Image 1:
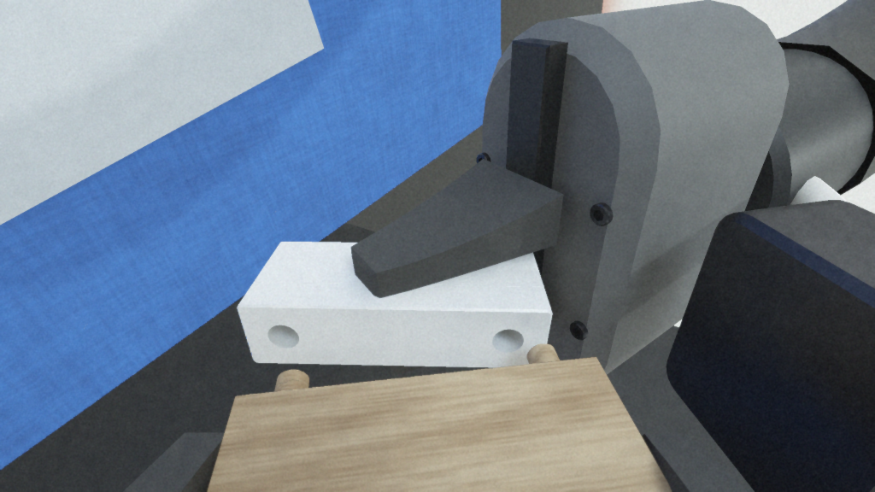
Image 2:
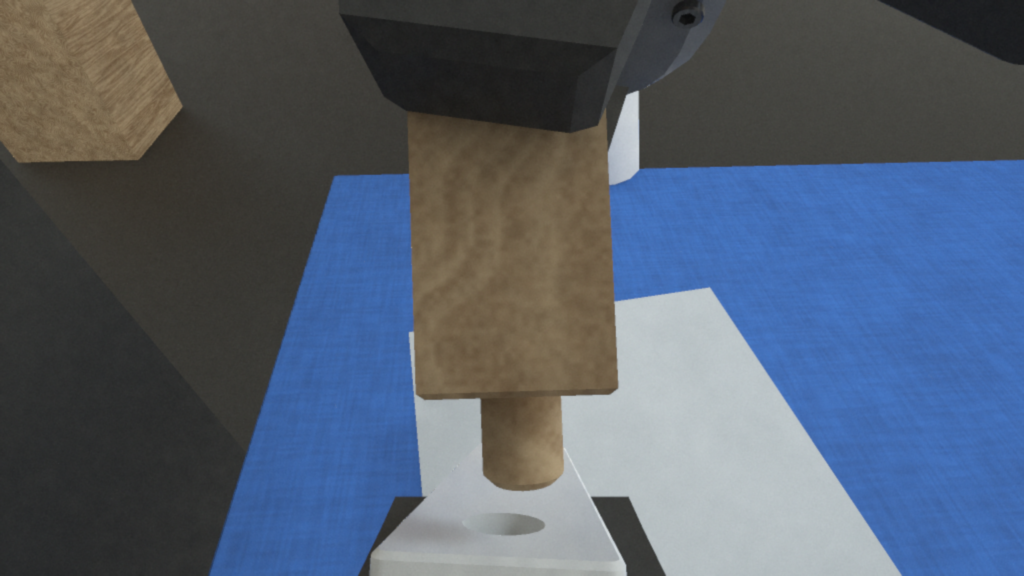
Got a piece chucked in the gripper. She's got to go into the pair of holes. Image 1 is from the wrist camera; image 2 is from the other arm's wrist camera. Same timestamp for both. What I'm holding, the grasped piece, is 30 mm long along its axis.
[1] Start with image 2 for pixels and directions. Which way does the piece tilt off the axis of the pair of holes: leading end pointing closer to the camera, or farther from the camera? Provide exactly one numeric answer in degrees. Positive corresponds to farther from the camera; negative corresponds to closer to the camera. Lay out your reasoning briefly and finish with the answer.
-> If it were straight, the piece would be seen about 88° from end-on
It's seen about 78° from end-on
Its rear end leans 88 - 78 = 10° closer to the camera, so its leading end points farther from the camera
Answer: 10
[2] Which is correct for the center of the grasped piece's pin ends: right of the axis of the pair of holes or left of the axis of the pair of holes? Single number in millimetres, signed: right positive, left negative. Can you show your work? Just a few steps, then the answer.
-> Leading end at (527, 409), pair of holes at (515, 473)
Gap along the axis ≈ 7.7 mm
Pushed straight in, it lands at (525, 482)
Its miss has a component of 10.9 px right
Scale that way ≈ 8.69 px/mm
Offset = 10.9 / 8.69 = 1.3 mm
Answer: 1.3
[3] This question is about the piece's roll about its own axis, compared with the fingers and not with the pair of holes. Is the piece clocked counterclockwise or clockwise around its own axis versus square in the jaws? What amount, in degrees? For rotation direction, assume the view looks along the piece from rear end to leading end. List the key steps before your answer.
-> Across its leading end, its midline runs from (504, 410) to (550, 408)
Square in the fingers, that would run from (504, 410) to (550, 408)
So it's rolled about 0°
Answer: 0°
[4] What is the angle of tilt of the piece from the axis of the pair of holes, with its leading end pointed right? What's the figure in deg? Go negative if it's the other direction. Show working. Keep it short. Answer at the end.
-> Leading end at (527, 409)
20 mm back along its center line: (520, 232)
If it were straight, that would be at (531, 238)
The difference has a component of 11.0 px left
At about 8.52 px/mm, that's 11.0 / 8.52 = 1.3 mm
Its rear end leans asin(1.3 / 20) = 4° that way, so its leading end points right
Answer: 4
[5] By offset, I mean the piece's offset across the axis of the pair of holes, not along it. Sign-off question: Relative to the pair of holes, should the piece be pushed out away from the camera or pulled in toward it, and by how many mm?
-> Out away from the camera, 5.7 mm
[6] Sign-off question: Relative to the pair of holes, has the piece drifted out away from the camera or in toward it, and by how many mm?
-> In toward the camera, 5.7 mm
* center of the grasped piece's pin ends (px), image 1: (420, 363)
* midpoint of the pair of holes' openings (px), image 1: (395, 339)
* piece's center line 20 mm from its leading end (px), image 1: (435, 473)
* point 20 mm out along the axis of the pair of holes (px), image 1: (381, 427)
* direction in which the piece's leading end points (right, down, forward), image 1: [-0.14, -0.56, 0.81]
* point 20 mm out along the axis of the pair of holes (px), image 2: (519, 309)
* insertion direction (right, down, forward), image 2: [-0.03, 0.98, -0.20]
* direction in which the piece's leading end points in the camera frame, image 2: [0.04, 1.00, -0.04]
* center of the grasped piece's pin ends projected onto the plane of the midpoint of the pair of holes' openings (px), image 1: (423, 334)
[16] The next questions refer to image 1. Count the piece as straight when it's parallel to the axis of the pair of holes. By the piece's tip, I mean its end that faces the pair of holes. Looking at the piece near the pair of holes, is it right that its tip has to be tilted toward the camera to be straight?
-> No
